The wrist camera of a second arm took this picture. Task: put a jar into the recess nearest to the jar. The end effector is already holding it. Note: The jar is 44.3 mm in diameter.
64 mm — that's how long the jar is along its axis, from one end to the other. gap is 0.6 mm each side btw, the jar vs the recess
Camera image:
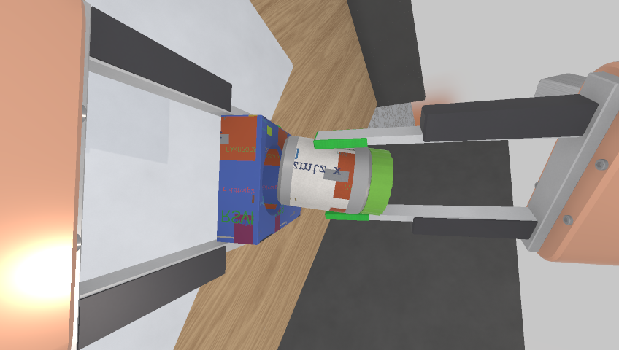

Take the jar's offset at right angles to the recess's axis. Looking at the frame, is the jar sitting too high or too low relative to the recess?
Too high
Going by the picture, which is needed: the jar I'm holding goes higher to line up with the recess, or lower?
lower
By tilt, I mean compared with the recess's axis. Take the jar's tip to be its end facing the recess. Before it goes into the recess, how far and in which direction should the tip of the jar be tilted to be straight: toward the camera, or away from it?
10.3° away from the camera
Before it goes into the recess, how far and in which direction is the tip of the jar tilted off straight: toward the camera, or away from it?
10.3° toward the camera
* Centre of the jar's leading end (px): (283,169)
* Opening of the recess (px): (275,179)
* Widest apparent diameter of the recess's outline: 72 px
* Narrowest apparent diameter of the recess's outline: 23 px
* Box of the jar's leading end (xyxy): [277, 138, 288, 200]
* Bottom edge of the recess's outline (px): (274,215)
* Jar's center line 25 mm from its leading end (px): (321,174)
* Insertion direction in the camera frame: [-0.98, -0.03, 0.18]
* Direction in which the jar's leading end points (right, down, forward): [-0.99, -0.13, 0.00]
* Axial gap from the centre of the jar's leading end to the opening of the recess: 4 mm
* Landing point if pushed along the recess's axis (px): (276,169)
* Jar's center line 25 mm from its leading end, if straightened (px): (321,170)
